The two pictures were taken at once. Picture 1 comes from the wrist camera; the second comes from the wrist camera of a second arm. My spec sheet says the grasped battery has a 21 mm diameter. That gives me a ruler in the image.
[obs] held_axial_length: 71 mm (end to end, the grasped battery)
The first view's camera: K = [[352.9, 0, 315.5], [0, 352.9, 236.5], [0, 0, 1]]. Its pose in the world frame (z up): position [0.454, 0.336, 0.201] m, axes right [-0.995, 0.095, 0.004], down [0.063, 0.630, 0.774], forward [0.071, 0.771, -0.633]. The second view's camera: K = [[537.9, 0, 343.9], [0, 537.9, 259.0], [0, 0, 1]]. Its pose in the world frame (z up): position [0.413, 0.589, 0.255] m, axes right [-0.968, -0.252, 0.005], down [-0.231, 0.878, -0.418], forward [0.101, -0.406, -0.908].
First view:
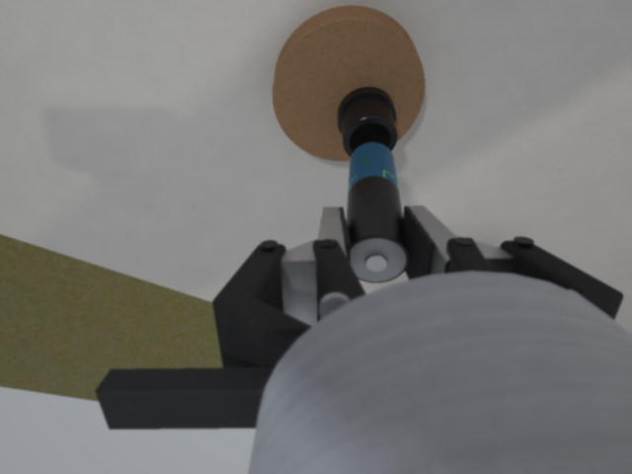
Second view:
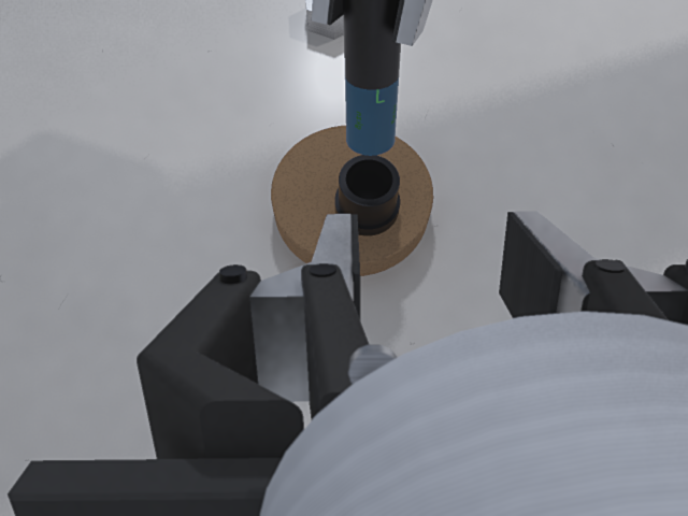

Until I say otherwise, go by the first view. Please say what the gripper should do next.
Tilt the grasped battery's back end 3 degrees right and 13 degrees away from the camera, pivoting on its leading end. Shift the grasped battery 1 mm right and 5 mm away from the camera. Then push it straight in.
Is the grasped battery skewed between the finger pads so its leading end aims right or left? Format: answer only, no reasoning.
Right
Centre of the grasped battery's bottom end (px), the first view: x=371, y=162
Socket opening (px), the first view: x=370, y=141
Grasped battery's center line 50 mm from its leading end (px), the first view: x=374, y=224
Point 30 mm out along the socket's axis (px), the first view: x=376, y=179
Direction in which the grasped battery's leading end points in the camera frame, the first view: [0.10, -0.62, 0.78]
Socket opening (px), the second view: x=369, y=179
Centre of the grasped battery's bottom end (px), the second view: x=370, y=140
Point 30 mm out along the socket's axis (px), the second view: x=372, y=139
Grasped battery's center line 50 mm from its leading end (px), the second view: x=372, y=29
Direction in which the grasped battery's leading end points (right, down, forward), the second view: [0.02, 0.62, 0.78]
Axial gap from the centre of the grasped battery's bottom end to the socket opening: 23 mm
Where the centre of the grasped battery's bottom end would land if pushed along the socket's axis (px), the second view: x=368, y=170
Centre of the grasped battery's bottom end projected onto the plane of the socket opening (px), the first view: x=367, y=134
